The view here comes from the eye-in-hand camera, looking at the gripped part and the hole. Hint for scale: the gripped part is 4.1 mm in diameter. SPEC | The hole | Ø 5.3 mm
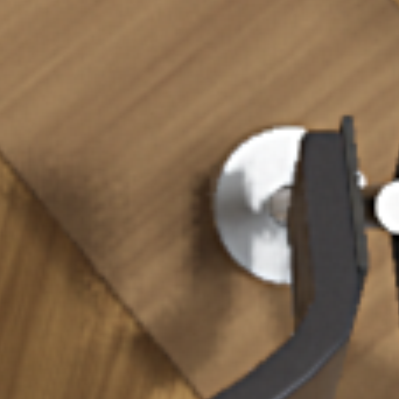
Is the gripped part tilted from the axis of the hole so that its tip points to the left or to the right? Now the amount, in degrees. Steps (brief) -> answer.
Tip at (286, 205)
50 mm back along its center line: (390, 207)
If it were straight, that would be at (345, 265)
The difference has a component of 45.4 px to the right
At about 11.45 px/mm, that's 45.4 / 11.45 = 4.0 mm
Its tail end leans asin(4.0 / 50) = 5° that way, so its tip points to the left
So: Left, 5 deg

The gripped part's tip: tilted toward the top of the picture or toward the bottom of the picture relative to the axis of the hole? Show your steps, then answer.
Tip at (286, 205)
50 mm back along its center line: (390, 207)
If it were straight, that would be at (345, 265)
The difference has a component of 57.3 px toward the top of the picture
At about 11.47 px/mm, that's 57.3 / 11.47 = 5.0 mm
Its tail end leans asin(5.0 / 50) = 6° that way, so its tip points toward the bottom of the picture
So: Down

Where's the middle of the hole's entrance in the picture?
(291, 206)

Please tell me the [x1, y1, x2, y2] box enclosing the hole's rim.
[270, 185, 312, 227]

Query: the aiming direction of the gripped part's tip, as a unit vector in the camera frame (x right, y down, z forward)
[-0.09, 0.10, 0.99]

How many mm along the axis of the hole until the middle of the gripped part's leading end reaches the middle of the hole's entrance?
Unclear from nearly end-on: about 4 to 23 mm. A look from the side would settle it.

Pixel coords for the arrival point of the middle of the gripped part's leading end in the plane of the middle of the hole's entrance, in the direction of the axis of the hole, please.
(281, 199)
